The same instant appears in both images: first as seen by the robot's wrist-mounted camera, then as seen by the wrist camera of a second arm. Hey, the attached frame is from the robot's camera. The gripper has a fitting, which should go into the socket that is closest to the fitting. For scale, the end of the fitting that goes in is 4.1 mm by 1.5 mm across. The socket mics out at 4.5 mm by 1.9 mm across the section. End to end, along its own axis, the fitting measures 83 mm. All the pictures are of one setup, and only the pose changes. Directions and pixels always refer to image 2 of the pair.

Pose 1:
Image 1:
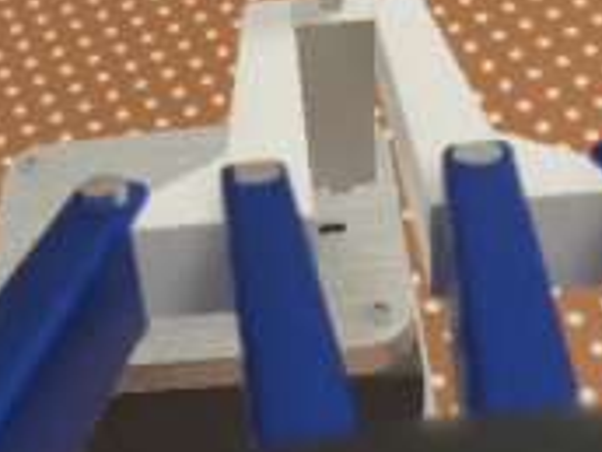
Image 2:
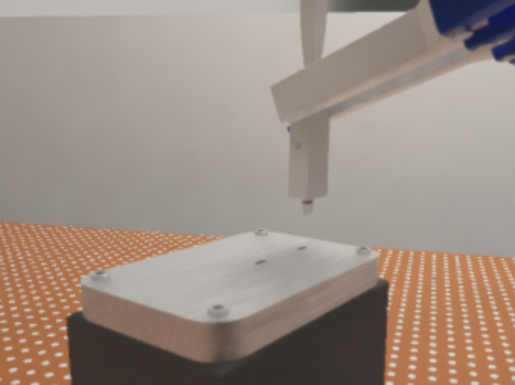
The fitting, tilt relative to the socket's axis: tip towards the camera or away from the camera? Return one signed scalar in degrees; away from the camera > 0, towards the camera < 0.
-1
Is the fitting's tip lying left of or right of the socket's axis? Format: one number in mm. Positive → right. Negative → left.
1.6

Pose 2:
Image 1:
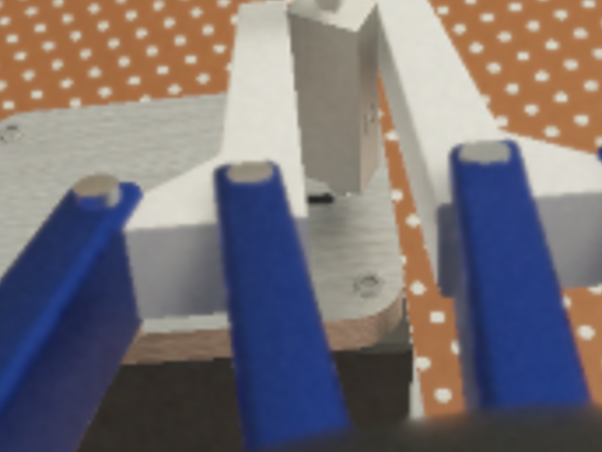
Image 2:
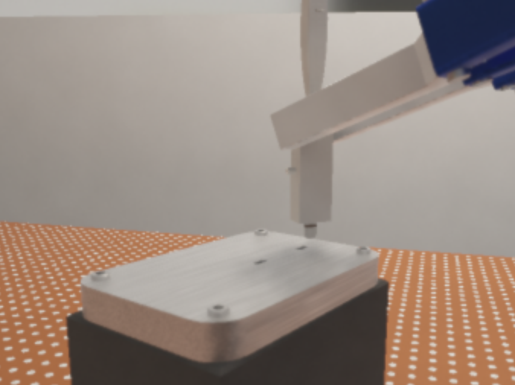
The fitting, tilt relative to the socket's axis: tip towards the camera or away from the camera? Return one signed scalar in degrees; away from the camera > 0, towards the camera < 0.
0
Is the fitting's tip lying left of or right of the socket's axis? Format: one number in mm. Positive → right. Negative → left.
2.6

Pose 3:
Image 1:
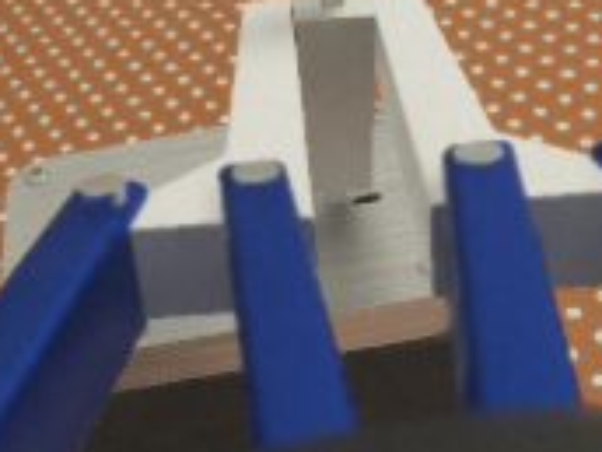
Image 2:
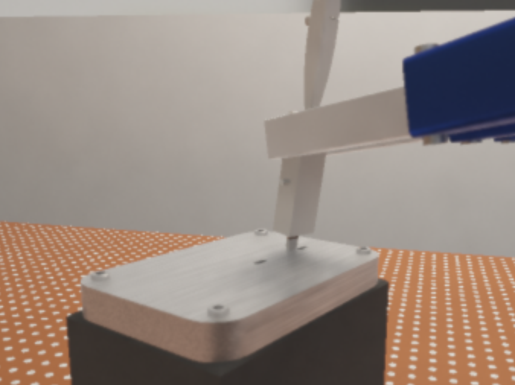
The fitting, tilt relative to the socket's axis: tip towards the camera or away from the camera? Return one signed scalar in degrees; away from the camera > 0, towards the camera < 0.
3
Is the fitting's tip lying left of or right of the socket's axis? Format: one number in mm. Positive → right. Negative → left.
-3.2

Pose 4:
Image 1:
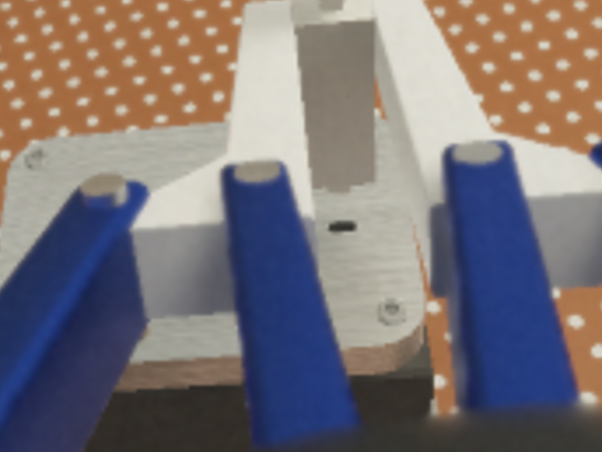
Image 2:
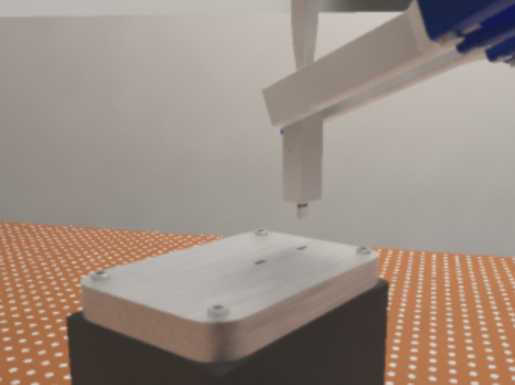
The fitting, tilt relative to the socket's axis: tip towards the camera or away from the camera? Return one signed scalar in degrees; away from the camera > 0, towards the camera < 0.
0
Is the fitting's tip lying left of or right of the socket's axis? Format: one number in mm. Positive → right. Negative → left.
0.0
